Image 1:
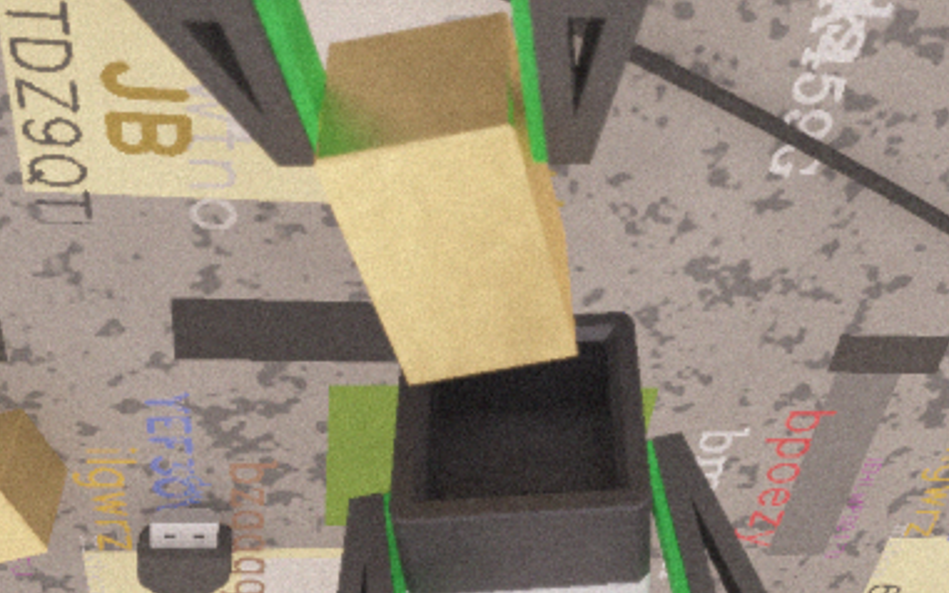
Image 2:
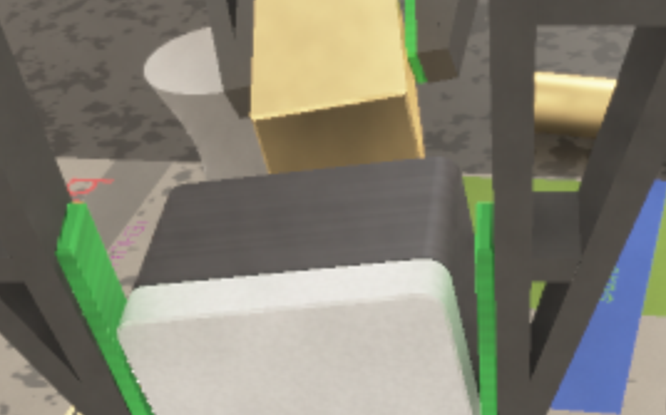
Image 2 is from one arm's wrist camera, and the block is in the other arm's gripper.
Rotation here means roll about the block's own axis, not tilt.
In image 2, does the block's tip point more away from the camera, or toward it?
Toward
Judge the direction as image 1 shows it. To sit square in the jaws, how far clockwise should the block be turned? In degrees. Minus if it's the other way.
6
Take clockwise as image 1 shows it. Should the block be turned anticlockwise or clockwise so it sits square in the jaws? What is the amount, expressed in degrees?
Clockwise, 6°
